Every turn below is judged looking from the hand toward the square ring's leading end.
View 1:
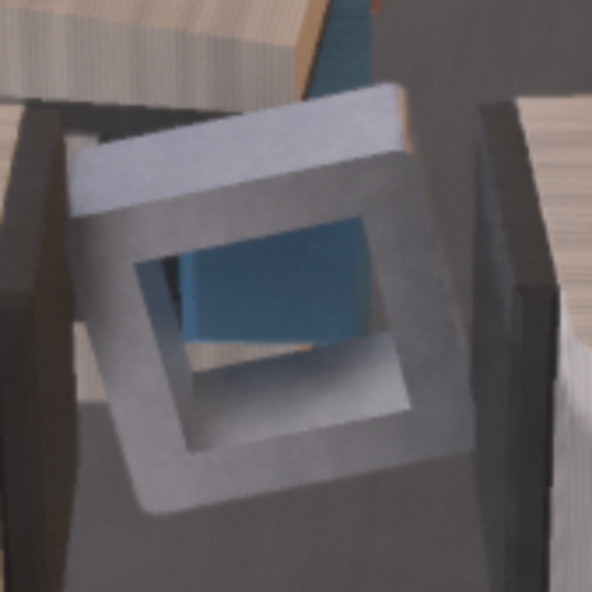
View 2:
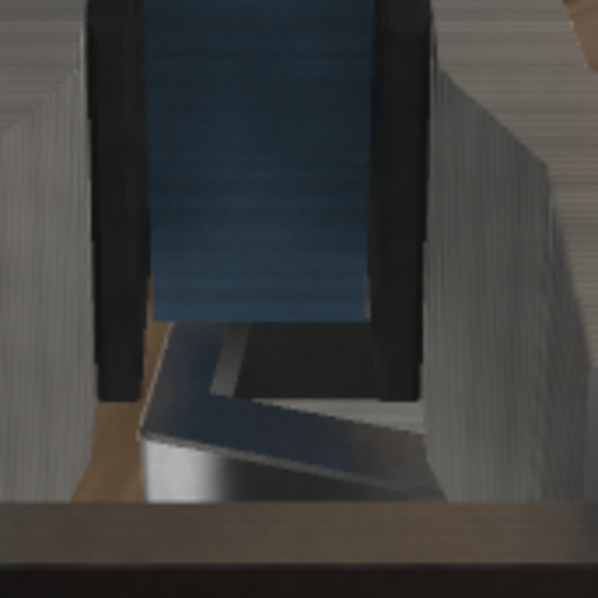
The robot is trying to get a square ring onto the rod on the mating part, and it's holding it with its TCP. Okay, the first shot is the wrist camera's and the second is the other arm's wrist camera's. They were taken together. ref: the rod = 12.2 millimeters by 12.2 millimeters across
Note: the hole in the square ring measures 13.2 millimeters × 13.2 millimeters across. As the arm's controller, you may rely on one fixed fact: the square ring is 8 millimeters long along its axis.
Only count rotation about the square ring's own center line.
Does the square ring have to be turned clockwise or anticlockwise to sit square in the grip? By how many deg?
12 degrees clockwise
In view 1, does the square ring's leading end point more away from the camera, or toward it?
Away
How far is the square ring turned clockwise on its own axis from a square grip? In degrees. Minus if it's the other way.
-12
